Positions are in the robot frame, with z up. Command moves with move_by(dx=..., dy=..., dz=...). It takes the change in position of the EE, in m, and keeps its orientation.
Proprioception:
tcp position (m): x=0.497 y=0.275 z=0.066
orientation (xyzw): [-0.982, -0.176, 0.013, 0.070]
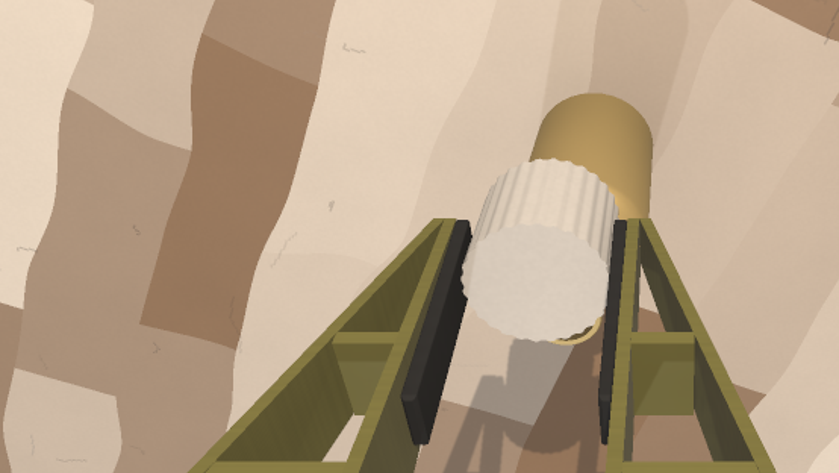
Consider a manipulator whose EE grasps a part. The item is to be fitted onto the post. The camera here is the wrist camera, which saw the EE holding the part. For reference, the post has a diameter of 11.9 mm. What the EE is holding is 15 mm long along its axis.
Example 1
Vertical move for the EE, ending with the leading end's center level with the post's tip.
move_by(dx=0.000, dy=0.000, dz=-0.004)

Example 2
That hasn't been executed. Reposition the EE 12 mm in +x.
move_by(dx=0.012, dy=0.000, dz=0.000)
